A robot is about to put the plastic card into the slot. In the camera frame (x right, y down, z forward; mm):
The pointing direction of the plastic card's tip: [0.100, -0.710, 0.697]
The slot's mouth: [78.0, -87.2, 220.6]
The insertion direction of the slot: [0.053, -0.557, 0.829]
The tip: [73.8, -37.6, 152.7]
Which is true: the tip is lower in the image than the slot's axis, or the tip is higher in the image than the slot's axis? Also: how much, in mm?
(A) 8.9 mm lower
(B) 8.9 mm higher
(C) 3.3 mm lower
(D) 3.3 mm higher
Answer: C

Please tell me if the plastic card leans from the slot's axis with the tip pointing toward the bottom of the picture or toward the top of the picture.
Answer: up

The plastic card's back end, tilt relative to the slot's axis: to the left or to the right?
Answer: left
